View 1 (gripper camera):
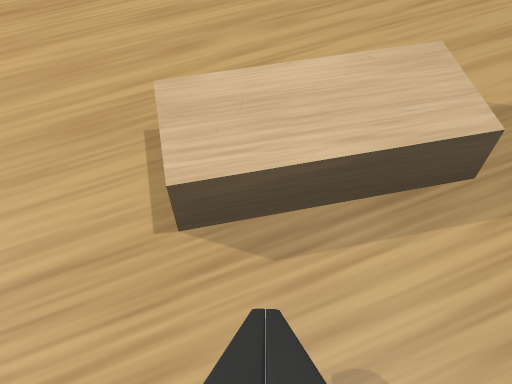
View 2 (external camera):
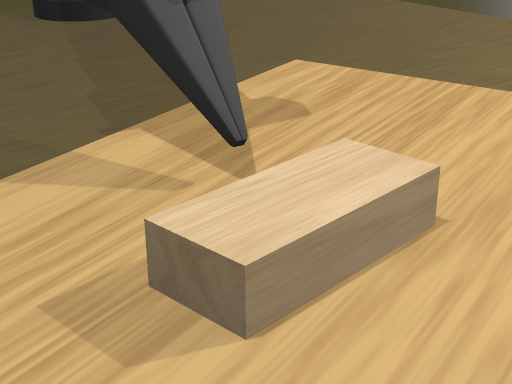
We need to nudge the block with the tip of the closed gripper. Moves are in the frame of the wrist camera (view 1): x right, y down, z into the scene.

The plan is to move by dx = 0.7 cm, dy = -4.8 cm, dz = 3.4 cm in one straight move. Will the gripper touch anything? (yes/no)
yes

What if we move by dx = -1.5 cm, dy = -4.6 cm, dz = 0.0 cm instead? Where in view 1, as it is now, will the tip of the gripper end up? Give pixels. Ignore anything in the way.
[205, 137]
